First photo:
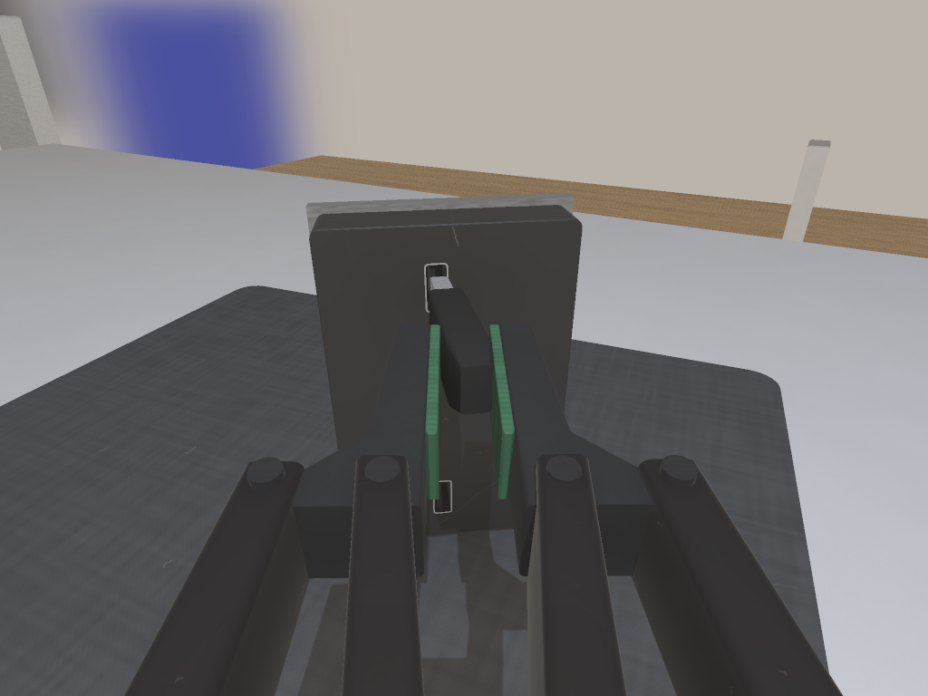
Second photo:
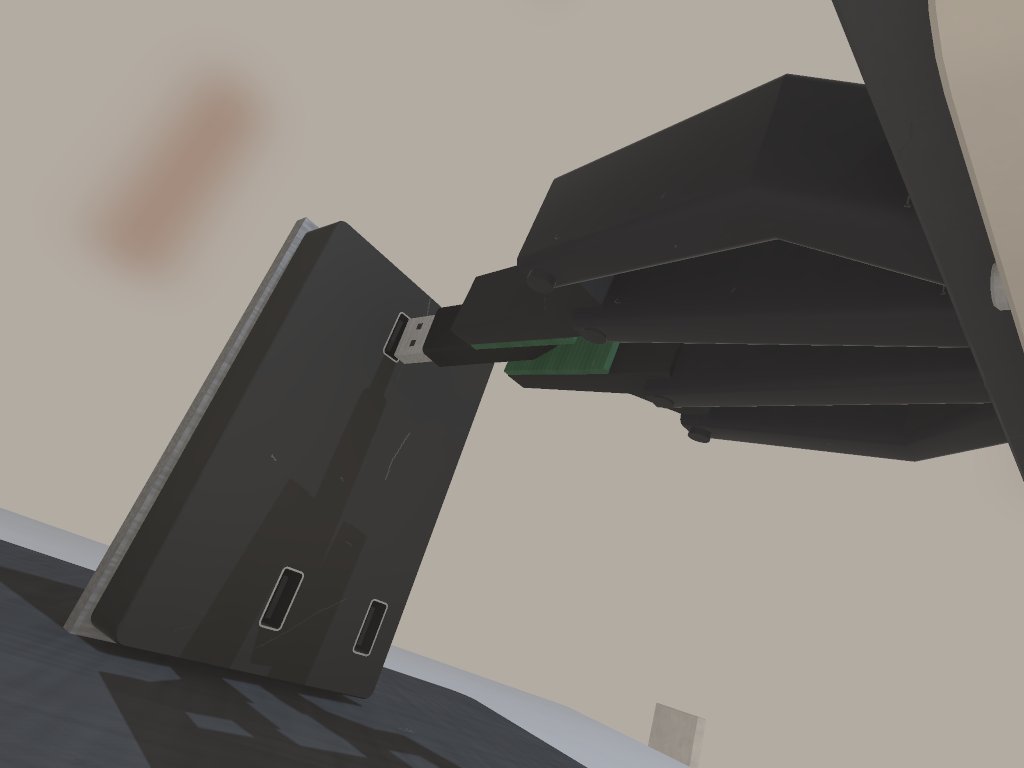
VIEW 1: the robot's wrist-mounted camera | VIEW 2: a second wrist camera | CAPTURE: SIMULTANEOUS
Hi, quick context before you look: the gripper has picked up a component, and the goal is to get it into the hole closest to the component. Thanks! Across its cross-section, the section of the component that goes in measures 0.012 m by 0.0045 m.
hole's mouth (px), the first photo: (436, 288)
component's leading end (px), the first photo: (439, 298)
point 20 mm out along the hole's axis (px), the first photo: (444, 321)
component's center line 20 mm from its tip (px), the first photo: (451, 329)
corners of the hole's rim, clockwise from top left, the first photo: (425, 265), (446, 264), (447, 310), (427, 311)
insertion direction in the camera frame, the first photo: [-0.12, -0.46, 0.88]
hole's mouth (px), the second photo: (399, 337)
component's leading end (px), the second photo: (406, 341)
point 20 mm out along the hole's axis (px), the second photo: (449, 331)
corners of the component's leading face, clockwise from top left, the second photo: (408, 318), (419, 327), (404, 364), (393, 355)
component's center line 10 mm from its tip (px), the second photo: (433, 338)
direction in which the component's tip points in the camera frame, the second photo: [-0.80, 0.04, 0.60]
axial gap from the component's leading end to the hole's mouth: 3.7 mm
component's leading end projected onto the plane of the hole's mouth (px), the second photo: (397, 342)
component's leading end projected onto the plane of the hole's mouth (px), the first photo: (438, 293)
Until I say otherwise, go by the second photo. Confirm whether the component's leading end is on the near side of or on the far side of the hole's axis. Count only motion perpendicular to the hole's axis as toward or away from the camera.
near side
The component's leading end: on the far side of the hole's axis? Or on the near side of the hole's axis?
near side
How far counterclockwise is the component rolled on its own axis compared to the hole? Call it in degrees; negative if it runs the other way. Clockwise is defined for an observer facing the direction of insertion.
-1
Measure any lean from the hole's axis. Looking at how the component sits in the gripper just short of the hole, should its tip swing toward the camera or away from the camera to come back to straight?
Its tip should swing 4° away from the camera.
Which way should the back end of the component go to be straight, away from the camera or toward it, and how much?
Toward the camera, 4 degrees.
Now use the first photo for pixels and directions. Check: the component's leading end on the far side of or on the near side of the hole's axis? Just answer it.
far side
